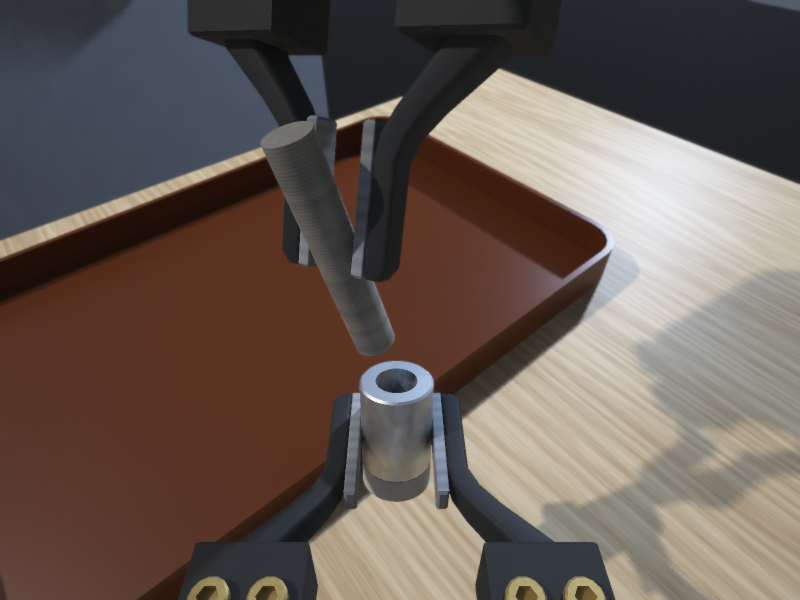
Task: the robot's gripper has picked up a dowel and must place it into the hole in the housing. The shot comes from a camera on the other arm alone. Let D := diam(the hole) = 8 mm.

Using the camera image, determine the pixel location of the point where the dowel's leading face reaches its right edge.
(394, 336)
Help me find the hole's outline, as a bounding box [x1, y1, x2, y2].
[375, 368, 417, 393]
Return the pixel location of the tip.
(375, 340)
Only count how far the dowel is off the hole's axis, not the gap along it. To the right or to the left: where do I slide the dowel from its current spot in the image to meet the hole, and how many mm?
To the right, 4 mm
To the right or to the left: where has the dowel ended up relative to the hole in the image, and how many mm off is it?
To the left, 4 mm
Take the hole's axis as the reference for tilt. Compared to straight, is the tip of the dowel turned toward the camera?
No
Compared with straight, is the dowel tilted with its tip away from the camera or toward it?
It's tilted with its tip away from the camera.
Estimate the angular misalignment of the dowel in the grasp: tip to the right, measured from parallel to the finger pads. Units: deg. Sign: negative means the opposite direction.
+6.2
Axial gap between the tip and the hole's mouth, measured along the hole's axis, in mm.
7 mm
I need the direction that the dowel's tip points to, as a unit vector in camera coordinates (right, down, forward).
[0.26, 0.72, 0.64]
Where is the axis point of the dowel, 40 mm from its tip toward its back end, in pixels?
(290, 144)
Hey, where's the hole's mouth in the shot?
(396, 380)
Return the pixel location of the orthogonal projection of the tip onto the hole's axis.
(396, 347)
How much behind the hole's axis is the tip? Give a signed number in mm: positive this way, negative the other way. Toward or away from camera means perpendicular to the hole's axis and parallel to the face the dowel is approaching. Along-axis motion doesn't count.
+2
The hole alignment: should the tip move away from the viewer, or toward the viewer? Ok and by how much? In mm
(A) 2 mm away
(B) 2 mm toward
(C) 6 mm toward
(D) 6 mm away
B
